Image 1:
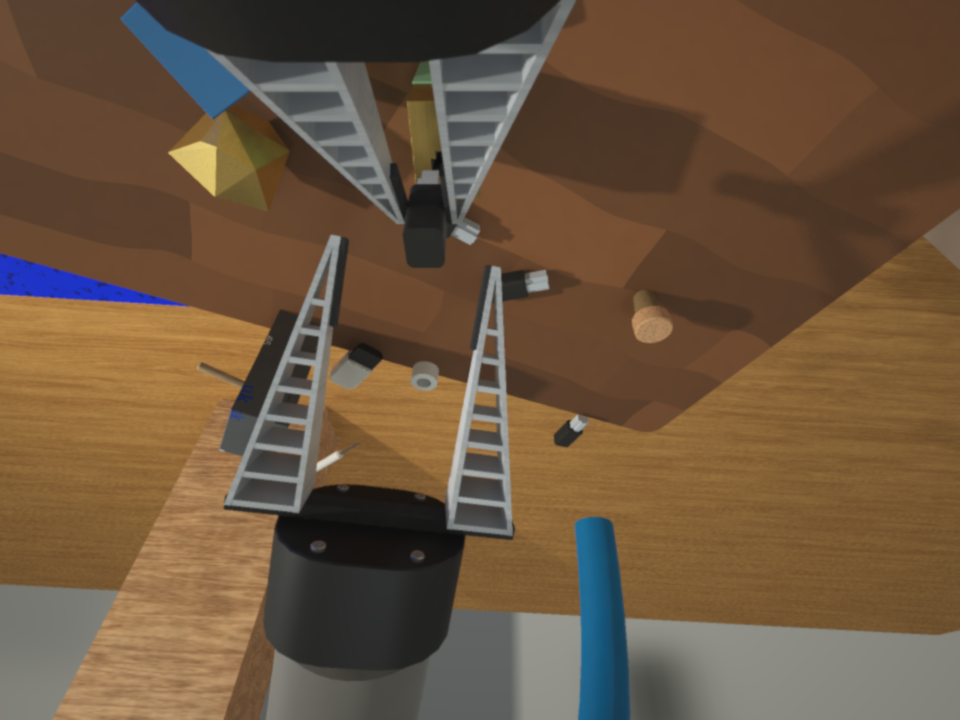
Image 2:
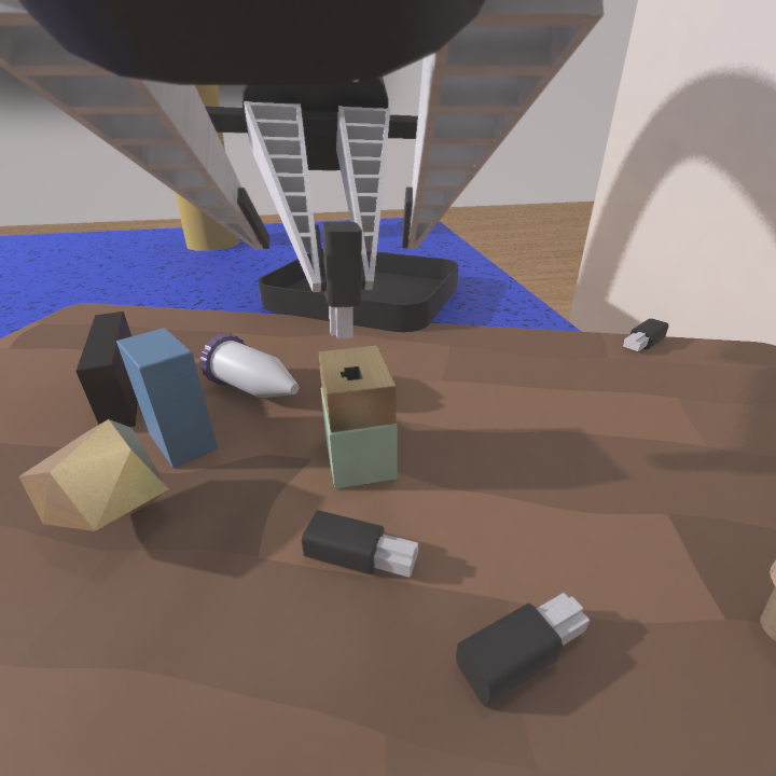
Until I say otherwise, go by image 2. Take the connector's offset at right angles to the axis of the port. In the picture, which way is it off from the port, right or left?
left

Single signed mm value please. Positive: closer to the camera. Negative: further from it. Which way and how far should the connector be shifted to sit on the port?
1

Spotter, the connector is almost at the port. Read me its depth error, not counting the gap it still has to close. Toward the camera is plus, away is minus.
-1 mm

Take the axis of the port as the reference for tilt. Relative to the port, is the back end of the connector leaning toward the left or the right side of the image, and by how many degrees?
Toward the right side, 2.9 degrees
